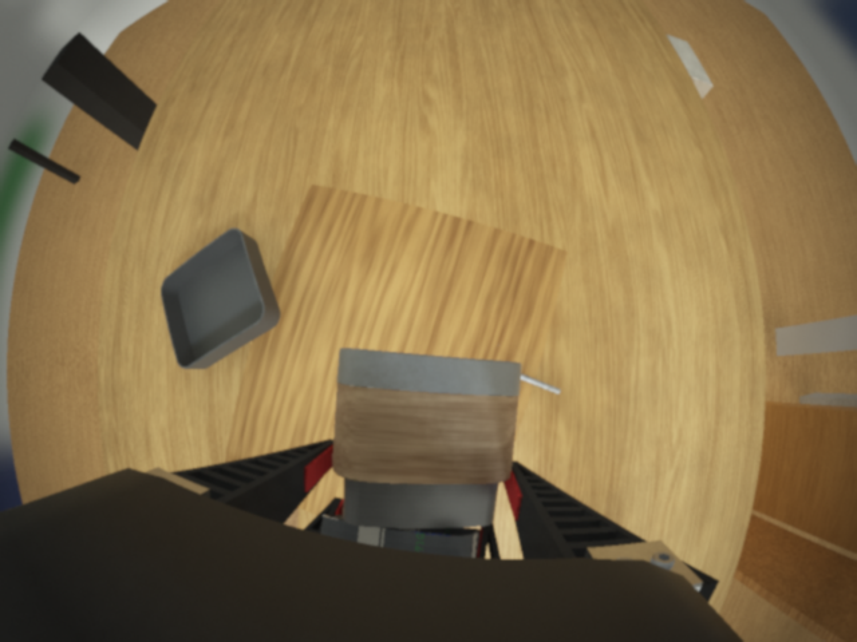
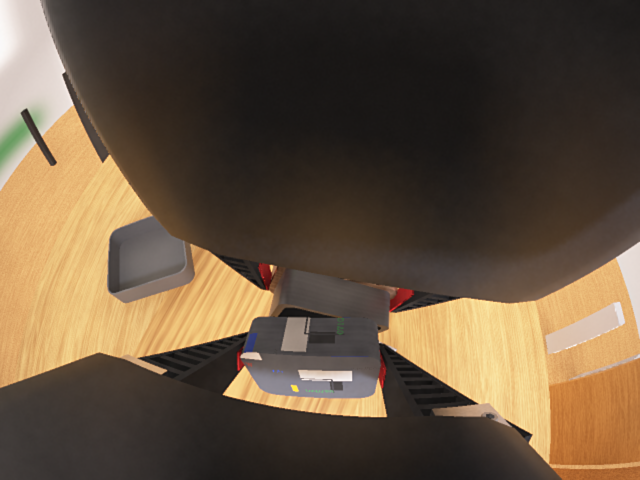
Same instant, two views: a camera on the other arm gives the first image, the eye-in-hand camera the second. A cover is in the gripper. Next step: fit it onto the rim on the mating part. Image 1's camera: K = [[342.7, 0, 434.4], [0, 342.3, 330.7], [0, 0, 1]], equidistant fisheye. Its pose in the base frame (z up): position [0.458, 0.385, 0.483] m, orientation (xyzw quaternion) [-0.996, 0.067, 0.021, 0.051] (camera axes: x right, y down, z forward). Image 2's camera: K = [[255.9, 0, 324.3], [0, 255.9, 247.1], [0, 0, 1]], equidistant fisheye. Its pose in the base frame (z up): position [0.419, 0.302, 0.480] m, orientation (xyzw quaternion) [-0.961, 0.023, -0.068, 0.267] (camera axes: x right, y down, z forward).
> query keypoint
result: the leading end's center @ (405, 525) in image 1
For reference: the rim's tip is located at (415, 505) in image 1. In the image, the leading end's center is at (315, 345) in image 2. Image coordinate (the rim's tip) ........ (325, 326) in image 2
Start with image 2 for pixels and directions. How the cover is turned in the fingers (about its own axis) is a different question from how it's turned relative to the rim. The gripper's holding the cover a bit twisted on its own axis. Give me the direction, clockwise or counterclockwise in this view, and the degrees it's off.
Counterclockwise, 5°
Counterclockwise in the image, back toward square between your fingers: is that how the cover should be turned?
No
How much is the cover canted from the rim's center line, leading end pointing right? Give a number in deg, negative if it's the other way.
-2
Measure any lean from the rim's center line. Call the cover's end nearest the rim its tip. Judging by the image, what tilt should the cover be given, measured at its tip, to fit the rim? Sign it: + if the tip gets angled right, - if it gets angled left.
2°
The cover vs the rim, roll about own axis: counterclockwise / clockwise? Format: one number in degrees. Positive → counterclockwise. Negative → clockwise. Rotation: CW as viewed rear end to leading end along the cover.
27
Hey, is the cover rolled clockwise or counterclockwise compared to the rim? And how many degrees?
27 deg counterclockwise
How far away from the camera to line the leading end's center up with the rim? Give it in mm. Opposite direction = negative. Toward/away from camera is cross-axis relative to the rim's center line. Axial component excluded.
-0.8
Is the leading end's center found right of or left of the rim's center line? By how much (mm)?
3.3 mm left
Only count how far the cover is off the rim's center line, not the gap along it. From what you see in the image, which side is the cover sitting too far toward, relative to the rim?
The left
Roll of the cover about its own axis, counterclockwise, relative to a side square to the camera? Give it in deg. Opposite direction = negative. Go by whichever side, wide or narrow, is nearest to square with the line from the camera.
9
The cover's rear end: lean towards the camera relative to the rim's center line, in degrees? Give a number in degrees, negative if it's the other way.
22
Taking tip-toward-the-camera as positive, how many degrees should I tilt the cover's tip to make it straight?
22 degrees
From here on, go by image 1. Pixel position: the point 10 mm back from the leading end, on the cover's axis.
(403, 548)
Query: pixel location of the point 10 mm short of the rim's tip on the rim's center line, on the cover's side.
(413, 526)
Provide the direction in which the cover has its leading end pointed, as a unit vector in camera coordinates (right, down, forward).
[0.08, -0.88, 0.47]
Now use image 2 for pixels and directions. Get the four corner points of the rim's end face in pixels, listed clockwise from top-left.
(280, 301), (394, 327), (355, 341), (266, 322)
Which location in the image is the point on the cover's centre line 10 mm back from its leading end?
(314, 362)
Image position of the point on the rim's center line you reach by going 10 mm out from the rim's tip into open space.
(322, 345)
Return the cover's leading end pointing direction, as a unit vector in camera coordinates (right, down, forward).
[0.07, -0.57, 0.82]
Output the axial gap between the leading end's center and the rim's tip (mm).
10.2
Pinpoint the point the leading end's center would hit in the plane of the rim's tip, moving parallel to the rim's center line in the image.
(318, 325)
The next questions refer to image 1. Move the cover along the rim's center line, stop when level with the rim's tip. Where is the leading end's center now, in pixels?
(407, 503)
